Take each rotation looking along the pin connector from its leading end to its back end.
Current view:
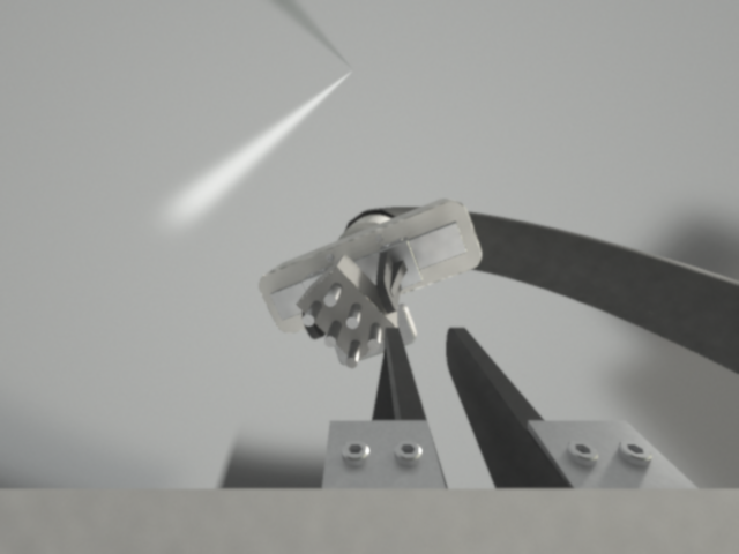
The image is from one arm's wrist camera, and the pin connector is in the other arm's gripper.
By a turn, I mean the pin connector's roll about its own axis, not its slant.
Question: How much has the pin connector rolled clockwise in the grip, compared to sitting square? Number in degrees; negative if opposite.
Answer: -21
